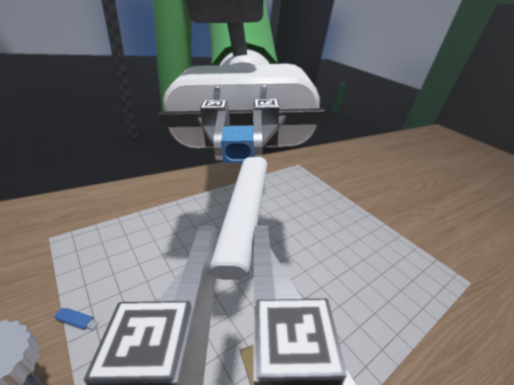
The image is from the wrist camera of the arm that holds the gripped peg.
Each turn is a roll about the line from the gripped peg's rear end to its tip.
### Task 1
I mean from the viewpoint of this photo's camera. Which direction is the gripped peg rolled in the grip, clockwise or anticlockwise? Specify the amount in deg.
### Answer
7° anticlockwise
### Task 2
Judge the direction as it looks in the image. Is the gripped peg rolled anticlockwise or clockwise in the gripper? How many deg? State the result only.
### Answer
7° anticlockwise
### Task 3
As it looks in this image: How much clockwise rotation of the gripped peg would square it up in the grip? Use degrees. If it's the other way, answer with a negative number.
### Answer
+7
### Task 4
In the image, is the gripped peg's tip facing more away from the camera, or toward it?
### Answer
away
